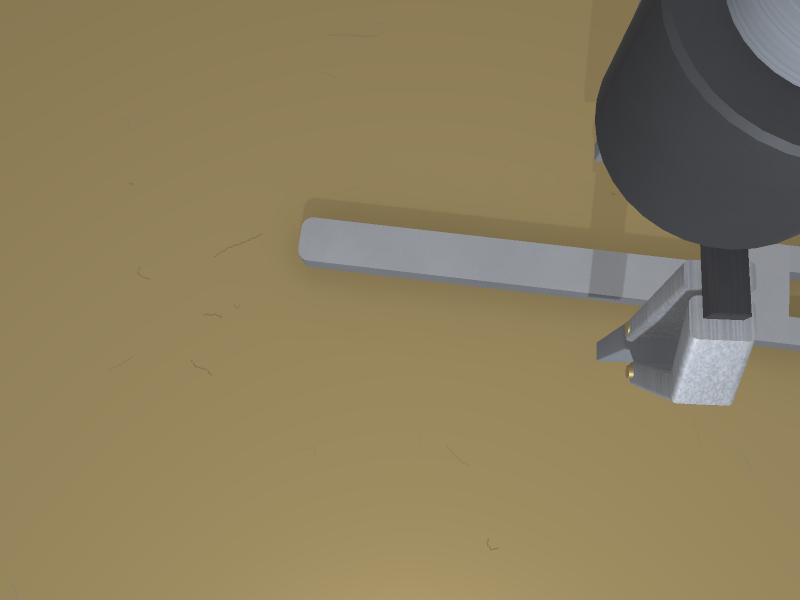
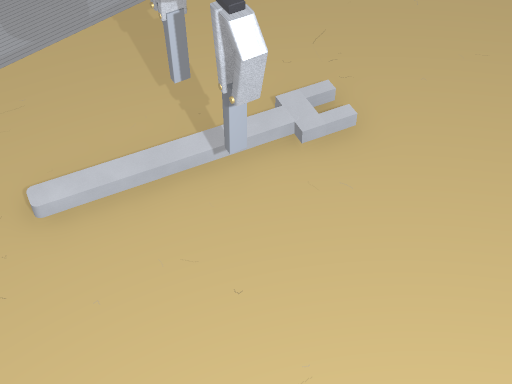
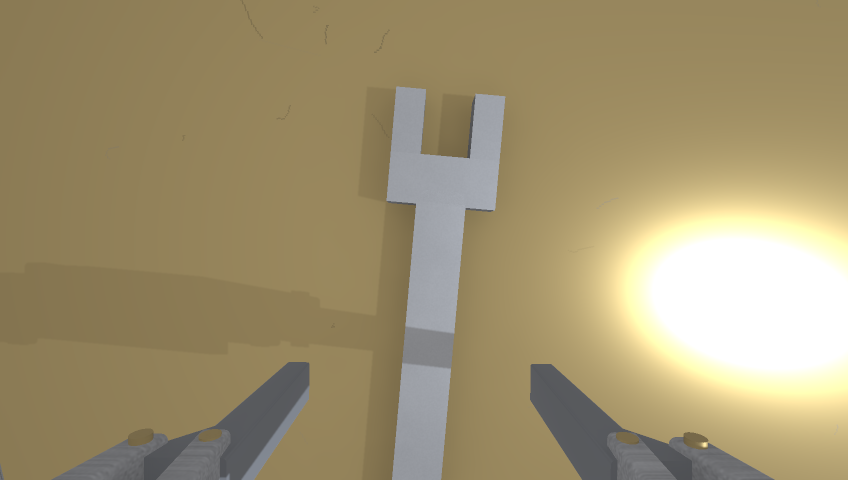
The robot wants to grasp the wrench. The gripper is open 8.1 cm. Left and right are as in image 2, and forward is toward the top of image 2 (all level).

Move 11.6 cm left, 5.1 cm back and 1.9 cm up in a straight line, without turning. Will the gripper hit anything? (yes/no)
no
